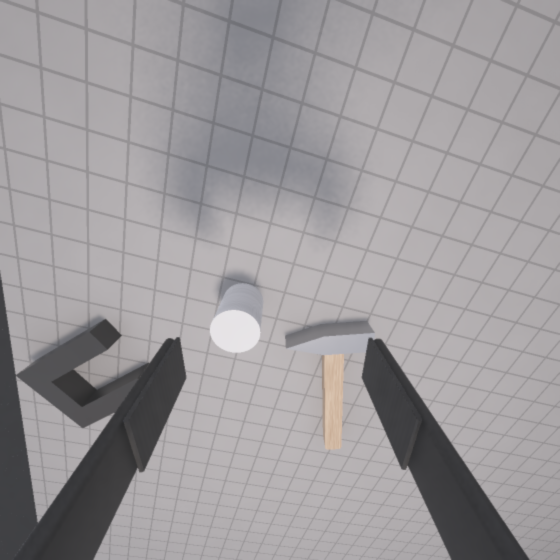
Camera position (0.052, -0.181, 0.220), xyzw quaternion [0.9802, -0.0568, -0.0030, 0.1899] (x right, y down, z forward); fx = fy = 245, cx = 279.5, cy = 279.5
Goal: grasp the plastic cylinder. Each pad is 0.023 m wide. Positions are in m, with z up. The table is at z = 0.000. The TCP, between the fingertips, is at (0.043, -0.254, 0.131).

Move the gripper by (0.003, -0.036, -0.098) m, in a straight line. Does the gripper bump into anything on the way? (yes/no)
yes

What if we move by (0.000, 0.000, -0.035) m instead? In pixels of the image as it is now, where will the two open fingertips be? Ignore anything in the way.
(204, 317) and (344, 318)

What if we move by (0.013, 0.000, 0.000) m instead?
(212, 355) and (392, 355)
